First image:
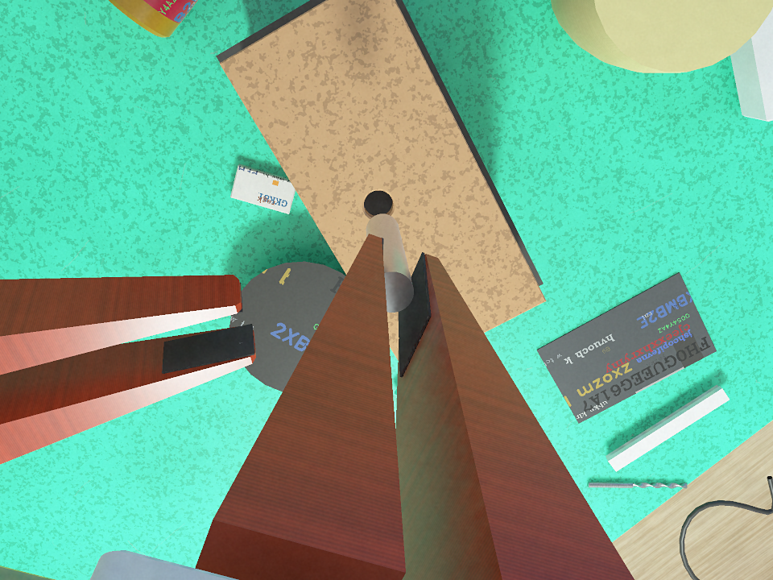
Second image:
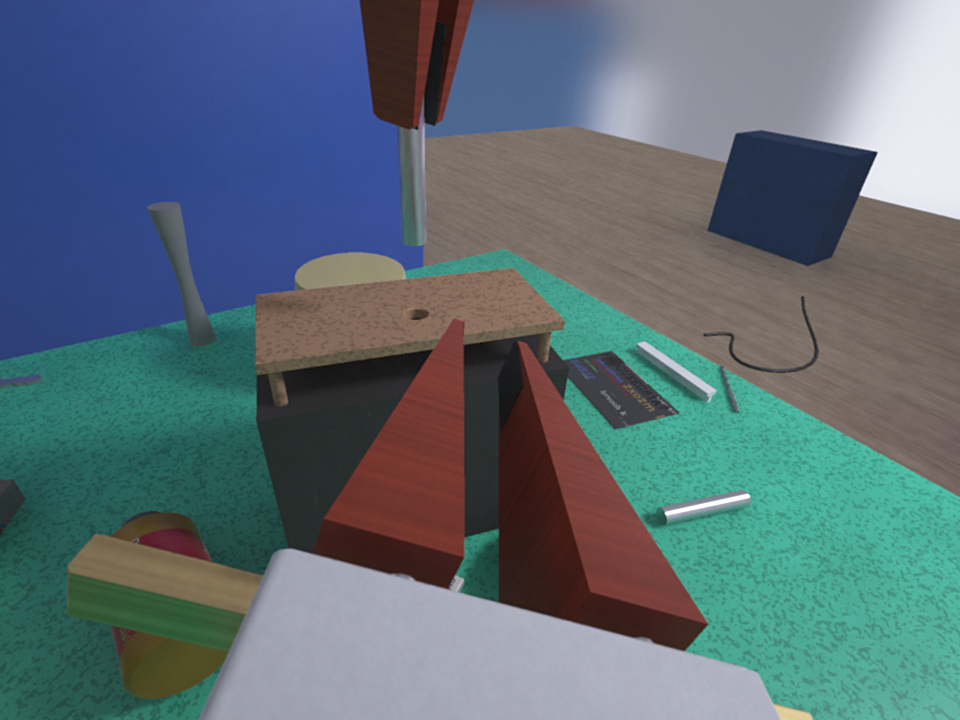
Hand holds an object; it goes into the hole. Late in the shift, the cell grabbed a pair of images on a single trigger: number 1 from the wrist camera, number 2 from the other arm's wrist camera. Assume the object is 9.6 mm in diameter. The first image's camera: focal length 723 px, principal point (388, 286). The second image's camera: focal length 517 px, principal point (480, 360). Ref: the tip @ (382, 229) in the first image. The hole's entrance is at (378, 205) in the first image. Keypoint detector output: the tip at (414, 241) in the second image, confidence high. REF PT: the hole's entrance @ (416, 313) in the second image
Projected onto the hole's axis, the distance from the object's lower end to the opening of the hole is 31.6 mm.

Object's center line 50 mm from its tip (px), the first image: (391, 286)
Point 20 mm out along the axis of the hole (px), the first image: (380, 220)
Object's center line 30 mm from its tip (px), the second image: (411, 160)
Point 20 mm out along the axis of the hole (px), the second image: (414, 269)
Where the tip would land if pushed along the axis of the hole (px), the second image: (416, 313)
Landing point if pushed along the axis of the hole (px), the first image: (378, 205)
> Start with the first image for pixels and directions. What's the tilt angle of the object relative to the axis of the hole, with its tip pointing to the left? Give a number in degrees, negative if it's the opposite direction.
0
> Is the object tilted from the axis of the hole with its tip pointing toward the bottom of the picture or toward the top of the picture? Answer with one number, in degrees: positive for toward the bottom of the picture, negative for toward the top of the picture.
0
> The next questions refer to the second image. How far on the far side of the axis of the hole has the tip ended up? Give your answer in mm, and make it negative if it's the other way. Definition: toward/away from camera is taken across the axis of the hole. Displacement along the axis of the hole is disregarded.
0.0
